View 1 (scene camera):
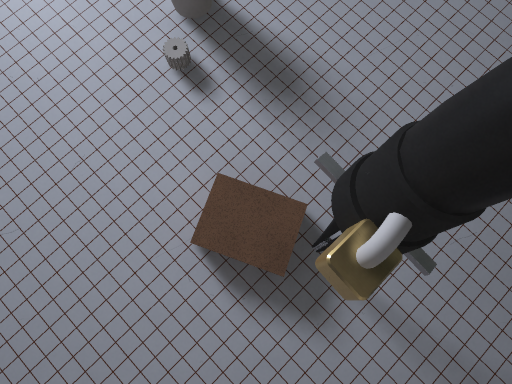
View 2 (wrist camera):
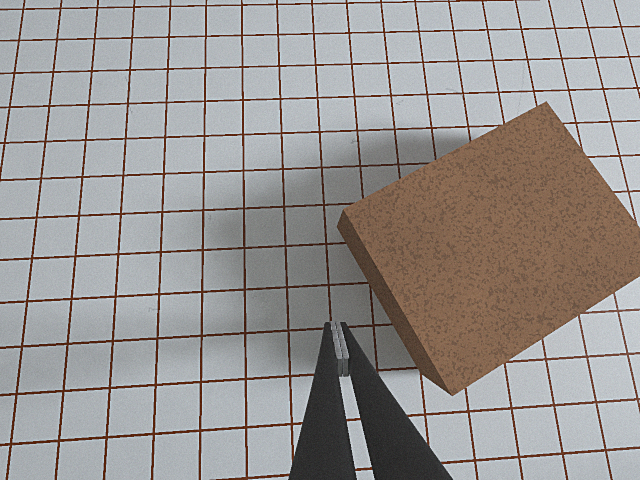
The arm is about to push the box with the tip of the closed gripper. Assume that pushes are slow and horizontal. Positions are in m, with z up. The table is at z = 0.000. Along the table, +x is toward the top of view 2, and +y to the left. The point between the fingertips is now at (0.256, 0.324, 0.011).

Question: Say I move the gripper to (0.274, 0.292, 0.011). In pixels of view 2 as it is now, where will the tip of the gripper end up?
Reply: (408, 284)

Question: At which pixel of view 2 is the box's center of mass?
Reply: (481, 241)

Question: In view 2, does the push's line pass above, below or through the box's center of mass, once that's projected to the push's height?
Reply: Through it

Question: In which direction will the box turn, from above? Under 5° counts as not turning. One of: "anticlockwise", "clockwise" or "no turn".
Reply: no turn
